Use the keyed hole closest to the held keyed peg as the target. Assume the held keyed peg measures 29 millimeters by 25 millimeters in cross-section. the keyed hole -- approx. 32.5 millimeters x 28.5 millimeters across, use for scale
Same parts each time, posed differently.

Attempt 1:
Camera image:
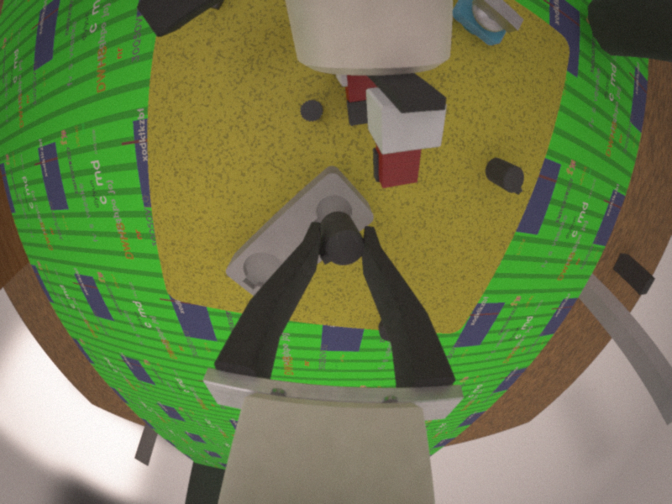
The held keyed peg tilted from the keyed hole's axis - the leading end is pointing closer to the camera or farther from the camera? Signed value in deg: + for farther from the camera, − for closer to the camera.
0
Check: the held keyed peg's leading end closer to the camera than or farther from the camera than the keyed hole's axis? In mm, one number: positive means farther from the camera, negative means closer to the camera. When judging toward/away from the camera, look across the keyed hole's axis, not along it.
+2.5
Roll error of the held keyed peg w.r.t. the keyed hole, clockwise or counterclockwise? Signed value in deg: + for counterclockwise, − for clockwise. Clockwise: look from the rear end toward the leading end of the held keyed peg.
-13
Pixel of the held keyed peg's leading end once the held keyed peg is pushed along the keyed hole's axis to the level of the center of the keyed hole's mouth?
(335, 215)

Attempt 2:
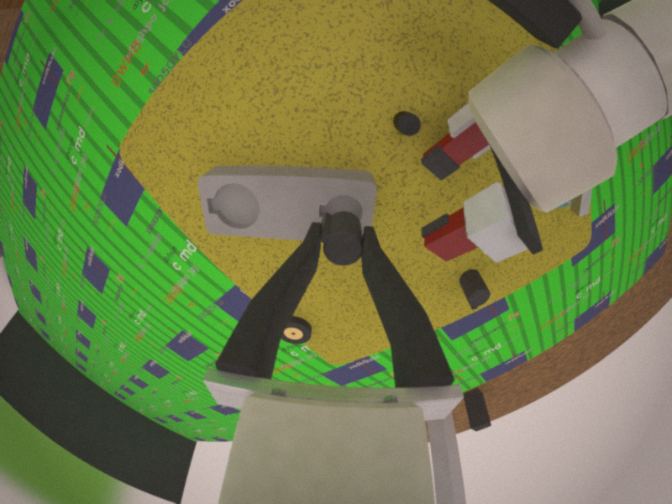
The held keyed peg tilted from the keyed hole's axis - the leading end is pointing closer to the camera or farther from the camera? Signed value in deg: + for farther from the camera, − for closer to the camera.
+3
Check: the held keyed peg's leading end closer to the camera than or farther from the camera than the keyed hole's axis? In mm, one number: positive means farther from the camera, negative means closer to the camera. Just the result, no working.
+5.6
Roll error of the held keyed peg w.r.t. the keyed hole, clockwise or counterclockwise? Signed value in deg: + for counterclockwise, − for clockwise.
-29
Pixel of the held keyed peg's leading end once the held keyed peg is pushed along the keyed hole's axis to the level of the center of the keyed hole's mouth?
(344, 219)
